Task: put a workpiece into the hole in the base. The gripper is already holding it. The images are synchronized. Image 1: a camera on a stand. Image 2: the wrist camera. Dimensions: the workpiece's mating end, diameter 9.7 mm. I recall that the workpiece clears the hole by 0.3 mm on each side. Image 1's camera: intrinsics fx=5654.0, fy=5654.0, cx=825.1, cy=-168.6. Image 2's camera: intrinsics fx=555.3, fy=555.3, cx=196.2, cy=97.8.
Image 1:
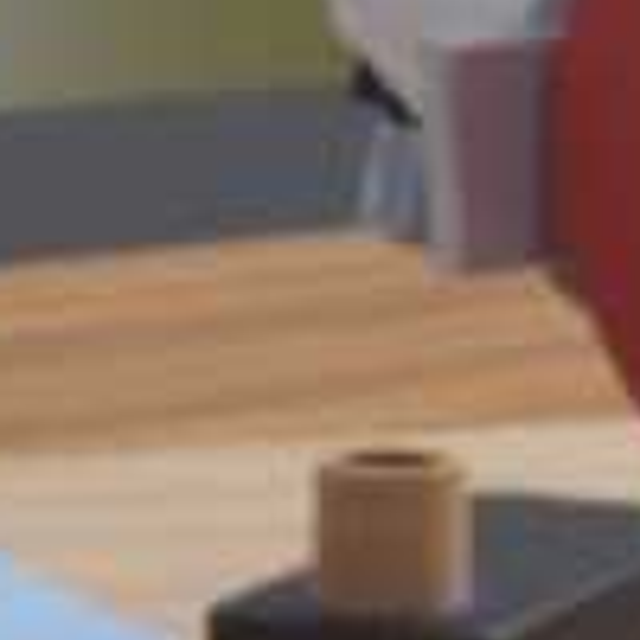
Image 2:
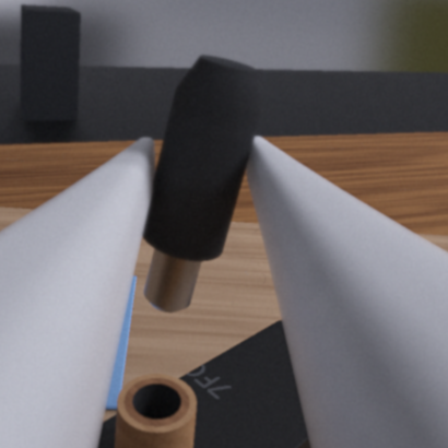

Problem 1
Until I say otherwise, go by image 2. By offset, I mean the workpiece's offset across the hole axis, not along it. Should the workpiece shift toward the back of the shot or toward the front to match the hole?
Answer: Toward the back
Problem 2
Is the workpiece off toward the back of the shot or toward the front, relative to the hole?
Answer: Toward the front
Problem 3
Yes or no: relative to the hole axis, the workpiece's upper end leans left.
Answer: no
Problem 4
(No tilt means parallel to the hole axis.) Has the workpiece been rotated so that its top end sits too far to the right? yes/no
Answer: yes
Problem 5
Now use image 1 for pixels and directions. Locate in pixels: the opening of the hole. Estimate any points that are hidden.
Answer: (391, 459)
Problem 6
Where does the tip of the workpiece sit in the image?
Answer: (402, 243)
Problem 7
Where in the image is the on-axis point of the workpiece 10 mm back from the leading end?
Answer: (419, 150)
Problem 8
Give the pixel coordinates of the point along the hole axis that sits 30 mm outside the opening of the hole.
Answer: (398, 178)
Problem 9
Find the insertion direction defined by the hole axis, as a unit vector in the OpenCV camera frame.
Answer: [-0.03, 1.00, 0.07]
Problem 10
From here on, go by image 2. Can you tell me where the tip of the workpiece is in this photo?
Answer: (165, 302)
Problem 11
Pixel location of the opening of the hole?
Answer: (157, 400)
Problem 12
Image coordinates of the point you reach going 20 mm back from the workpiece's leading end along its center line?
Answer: (189, 210)
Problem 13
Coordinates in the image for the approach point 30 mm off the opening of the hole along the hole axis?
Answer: (165, 269)
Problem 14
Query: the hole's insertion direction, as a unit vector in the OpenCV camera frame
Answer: [-0.07, 0.98, 0.20]
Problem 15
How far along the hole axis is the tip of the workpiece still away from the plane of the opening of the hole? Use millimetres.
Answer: 23.2 mm
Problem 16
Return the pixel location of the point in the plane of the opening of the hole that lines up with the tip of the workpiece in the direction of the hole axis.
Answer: (158, 403)
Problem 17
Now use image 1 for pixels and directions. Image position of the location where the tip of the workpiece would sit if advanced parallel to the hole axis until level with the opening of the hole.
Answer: (397, 460)
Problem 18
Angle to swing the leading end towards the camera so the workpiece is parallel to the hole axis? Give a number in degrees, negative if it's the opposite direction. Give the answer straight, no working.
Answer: -4
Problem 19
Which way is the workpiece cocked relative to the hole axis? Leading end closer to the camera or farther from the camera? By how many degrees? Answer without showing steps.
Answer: 4 degrees closer
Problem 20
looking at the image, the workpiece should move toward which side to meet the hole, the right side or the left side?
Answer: the left side
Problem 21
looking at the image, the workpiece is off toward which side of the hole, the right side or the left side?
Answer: the right side
